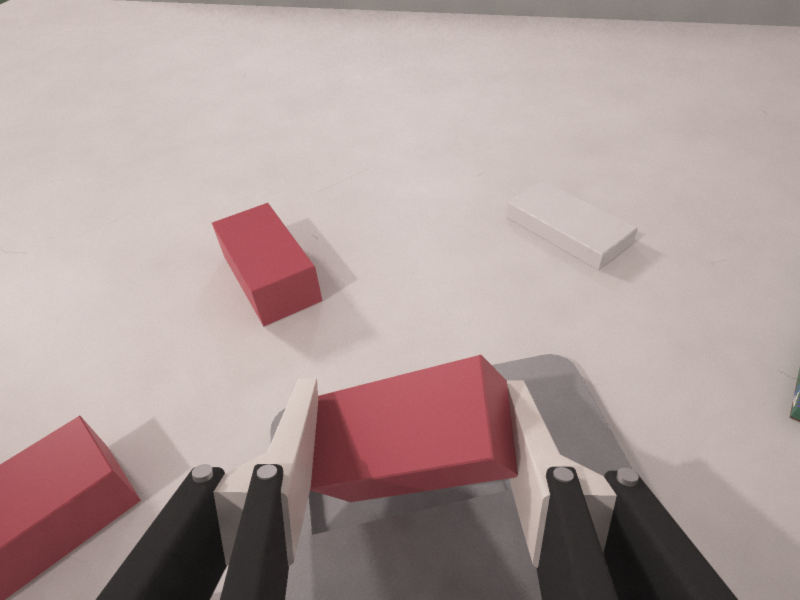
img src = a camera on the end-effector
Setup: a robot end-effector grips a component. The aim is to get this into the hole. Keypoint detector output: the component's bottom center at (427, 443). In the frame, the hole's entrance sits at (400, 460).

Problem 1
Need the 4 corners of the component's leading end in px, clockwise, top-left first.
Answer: (354, 417), (506, 382), (519, 475), (352, 500)
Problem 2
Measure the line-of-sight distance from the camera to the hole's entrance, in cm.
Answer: 19.2 cm
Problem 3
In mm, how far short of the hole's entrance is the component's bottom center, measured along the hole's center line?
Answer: 16.9 mm
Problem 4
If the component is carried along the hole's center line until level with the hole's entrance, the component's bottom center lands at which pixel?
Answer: (428, 468)
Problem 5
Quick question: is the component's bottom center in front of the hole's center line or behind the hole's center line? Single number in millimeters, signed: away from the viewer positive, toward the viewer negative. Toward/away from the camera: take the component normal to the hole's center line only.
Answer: -3.4
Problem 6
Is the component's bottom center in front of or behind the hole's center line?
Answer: In front
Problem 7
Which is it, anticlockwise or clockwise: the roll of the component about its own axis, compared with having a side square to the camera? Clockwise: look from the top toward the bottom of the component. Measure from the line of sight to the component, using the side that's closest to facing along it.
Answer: Anticlockwise
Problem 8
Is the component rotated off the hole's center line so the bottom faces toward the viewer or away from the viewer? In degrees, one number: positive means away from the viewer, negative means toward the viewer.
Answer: +11.9
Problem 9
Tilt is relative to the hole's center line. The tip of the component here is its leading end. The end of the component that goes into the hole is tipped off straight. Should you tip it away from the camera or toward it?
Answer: toward
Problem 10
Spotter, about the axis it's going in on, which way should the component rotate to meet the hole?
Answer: Counterclockwise
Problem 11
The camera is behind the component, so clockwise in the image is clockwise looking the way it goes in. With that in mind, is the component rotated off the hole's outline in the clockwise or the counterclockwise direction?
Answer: It's rotated off in the clockwise direction.
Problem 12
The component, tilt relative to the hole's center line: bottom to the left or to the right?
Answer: Right
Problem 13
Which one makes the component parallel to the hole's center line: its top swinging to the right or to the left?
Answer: Right
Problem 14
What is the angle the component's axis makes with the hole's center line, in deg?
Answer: 29.1 deg
